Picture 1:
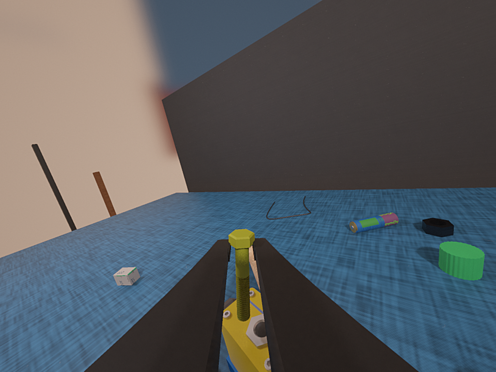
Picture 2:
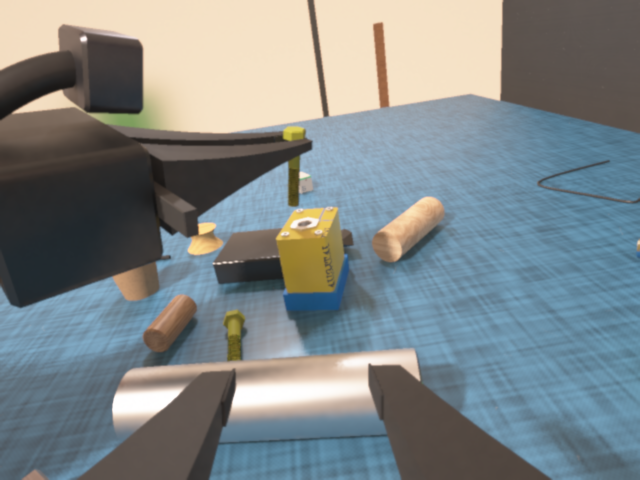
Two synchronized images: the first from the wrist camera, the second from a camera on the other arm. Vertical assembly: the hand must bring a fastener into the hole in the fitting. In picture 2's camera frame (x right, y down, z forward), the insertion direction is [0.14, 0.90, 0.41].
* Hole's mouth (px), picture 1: (262, 328)
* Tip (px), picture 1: (243, 316)
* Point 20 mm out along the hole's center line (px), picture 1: (255, 301)
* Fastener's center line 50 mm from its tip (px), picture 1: (241, 235)
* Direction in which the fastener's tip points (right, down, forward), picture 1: [0.02, 0.99, 0.14]
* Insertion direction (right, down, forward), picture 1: [0.20, 0.95, 0.23]
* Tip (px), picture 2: (293, 204)
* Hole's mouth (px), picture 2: (304, 223)
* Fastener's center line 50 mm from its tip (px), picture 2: (294, 130)
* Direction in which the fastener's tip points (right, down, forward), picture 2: [-0.05, 0.88, 0.48]
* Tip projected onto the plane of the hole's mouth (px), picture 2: (296, 220)
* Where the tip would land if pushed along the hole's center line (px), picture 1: (247, 331)
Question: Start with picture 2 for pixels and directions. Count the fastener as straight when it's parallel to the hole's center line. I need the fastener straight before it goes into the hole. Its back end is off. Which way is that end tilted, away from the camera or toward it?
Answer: Toward the camera.
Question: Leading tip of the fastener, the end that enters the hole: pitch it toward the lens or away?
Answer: Toward the lens
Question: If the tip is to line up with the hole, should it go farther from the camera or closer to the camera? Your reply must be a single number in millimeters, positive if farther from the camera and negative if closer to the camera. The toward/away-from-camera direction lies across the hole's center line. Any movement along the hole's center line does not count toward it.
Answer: -7
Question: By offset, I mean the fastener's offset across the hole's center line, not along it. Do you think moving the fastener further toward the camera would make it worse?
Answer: No
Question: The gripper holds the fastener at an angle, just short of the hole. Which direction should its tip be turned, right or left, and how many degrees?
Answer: Right, 10.2 degrees
